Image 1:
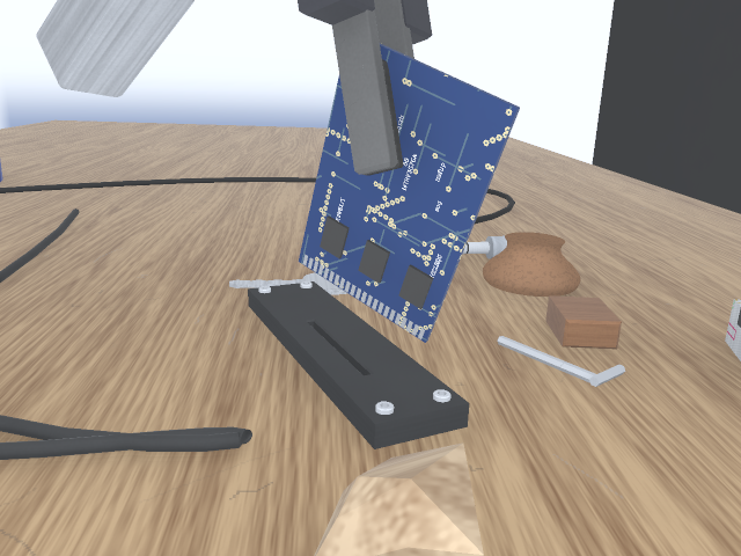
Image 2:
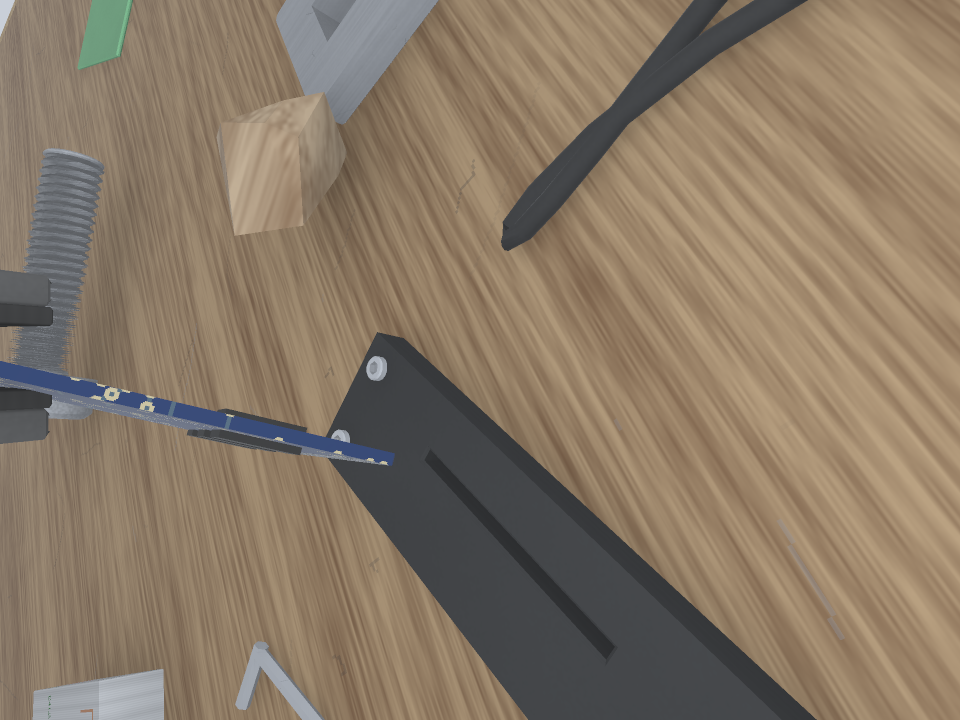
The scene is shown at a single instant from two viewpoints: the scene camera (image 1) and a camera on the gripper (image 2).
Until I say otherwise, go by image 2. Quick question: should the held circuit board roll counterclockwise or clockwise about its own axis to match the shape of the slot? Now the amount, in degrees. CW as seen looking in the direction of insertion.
31° clockwise
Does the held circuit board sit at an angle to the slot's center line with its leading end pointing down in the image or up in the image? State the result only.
down
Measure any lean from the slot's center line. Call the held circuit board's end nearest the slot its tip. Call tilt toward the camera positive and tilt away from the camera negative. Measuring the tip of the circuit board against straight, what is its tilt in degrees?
+19°
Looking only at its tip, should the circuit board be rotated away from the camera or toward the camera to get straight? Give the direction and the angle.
Away from the camera, 19°
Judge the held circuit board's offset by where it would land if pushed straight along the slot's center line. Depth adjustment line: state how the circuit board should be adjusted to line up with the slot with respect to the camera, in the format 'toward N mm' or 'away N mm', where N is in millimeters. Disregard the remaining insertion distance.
toward 14.7 mm
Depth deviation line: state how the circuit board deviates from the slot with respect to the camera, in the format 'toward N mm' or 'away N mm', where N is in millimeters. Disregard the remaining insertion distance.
away 14.7 mm
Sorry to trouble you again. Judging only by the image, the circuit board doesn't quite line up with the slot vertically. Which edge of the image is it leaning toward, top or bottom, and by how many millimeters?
Top, 13.7 mm
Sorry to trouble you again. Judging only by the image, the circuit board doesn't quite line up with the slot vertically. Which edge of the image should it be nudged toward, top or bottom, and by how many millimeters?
Bottom, 13.7 mm
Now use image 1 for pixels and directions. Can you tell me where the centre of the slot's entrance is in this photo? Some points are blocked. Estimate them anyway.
[336, 344]
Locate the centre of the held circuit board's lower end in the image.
[360, 299]
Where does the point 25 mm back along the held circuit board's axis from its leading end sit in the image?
[381, 228]
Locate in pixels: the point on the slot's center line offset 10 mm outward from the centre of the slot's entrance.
[337, 315]
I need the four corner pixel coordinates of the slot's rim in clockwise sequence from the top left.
[307, 320], [313, 319], [371, 373], [364, 374]
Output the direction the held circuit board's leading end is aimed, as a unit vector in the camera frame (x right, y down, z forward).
[-0.24, 0.79, 0.57]
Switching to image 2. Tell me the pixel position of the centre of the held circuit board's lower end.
[338, 454]
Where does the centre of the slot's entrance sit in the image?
[504, 541]
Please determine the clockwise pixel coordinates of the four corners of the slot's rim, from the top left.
[427, 449], [612, 647], [603, 660], [422, 460]
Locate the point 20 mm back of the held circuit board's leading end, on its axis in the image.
[206, 424]
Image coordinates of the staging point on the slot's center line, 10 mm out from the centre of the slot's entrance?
[462, 544]
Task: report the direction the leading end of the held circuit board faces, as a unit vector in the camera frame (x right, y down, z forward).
[0.85, 0.27, 0.44]
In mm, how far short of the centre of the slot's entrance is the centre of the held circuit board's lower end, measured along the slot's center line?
22.2 mm
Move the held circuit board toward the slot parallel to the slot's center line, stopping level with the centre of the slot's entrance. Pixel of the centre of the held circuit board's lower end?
[439, 459]
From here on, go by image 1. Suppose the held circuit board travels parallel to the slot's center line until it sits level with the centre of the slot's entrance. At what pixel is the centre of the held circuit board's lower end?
[358, 369]
